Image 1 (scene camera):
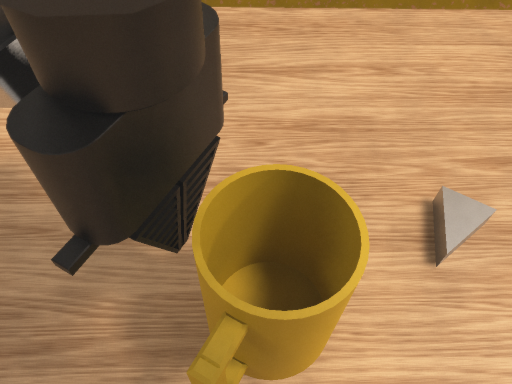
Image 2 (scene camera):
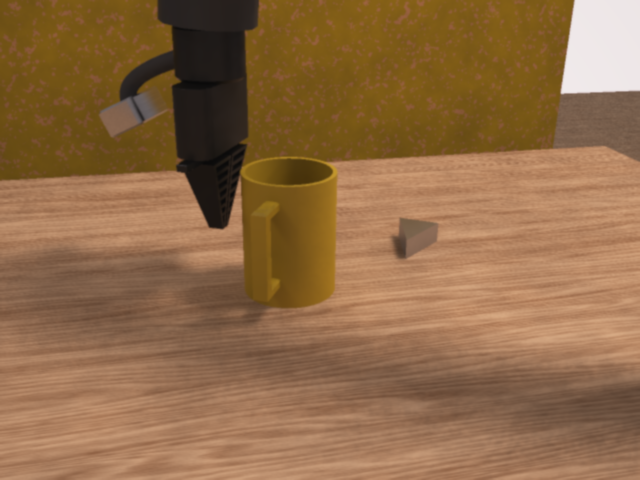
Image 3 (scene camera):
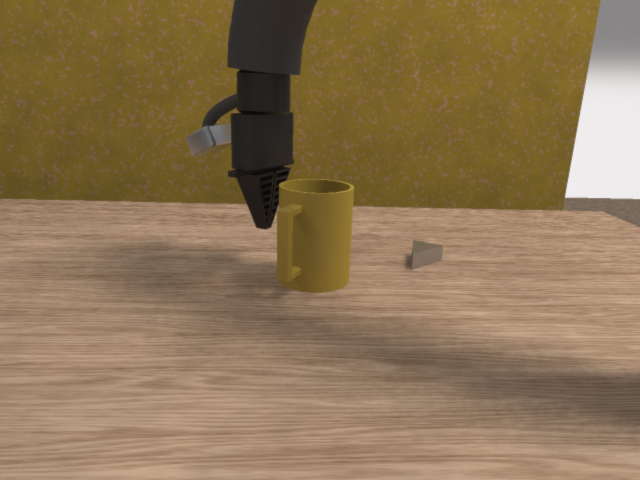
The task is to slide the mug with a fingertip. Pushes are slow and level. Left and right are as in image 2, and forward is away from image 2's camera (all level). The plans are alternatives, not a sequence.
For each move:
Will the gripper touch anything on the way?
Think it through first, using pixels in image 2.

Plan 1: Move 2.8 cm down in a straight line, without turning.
Path of the gripper's tip: (218, 226) to (220, 256)
Height above the table: 5.0 cm to 2.2 cm
Nothing is in the way.
Answer: No.

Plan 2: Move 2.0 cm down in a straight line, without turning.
Path of the gripper's tip: (218, 226) to (219, 248)
Height above the table: 5.0 cm to 2.9 cm
Nothing is in the way.
Answer: No.

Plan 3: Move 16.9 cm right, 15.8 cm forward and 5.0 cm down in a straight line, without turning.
Path of the gripper's tip: (218, 226) to (396, 215)
Height above the table: 5.0 cm to 0.0 cm
After 1.9 cm, a finger hits the mug at (248, 163).
Answer: Yes.

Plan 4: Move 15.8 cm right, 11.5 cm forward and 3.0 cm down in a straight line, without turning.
Path of the gripper's tip: (218, 226) to (390, 212)
Height above the table: 5.0 cm to 2.0 cm
After 1.6 cm, a finger hits the mug at (241, 168).
Answer: Yes.

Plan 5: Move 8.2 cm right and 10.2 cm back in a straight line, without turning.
Path of the gripper's tip: (218, 226) to (315, 282)
Height above the table: 5.0 cm to 5.0 cm
After 1.2 cm, a finger hits the mug at (248, 163).
Answer: Yes.
